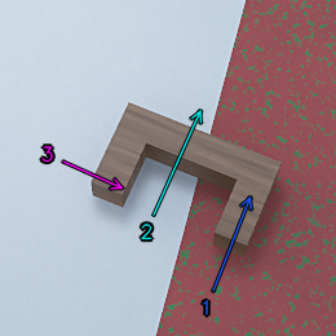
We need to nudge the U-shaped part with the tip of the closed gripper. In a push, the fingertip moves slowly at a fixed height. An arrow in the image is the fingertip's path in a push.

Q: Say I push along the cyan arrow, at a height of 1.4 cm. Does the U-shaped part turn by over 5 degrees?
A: Yes
